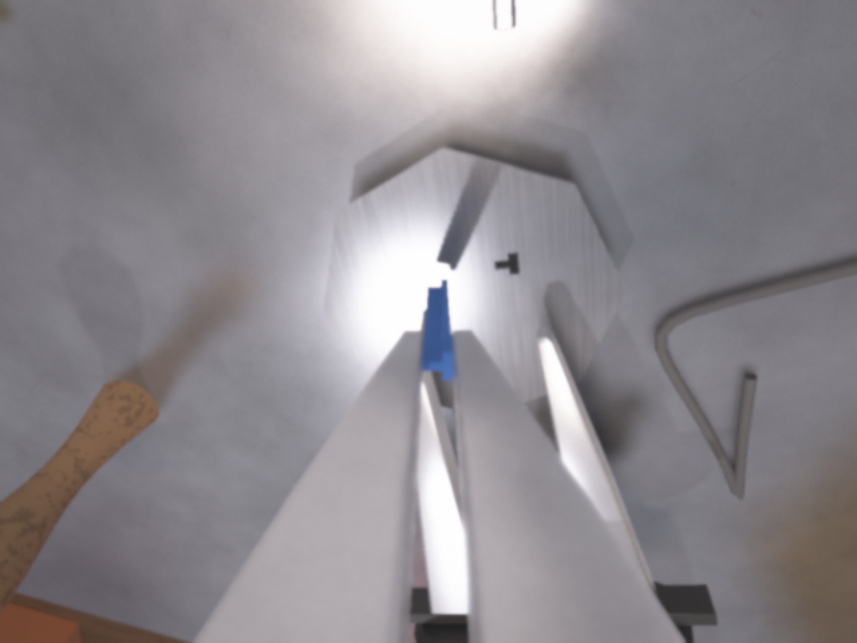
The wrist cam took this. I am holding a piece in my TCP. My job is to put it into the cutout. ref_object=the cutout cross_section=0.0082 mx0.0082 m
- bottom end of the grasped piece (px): [437, 289]
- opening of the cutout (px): [506, 264]
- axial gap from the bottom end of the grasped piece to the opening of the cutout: 9 mm
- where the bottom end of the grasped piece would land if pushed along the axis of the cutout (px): [440, 276]
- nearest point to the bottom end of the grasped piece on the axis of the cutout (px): [506, 277]
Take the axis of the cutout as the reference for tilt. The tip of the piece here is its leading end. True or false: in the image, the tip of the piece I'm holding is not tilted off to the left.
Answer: False
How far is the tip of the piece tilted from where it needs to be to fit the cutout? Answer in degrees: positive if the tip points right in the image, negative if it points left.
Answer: -6°
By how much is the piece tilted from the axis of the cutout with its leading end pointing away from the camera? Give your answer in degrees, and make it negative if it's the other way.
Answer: +13
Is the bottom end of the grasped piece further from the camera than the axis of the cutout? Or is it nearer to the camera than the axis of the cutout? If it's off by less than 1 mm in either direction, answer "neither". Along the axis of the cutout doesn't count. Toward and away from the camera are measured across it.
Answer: further
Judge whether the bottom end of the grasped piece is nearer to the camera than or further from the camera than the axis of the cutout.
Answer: further
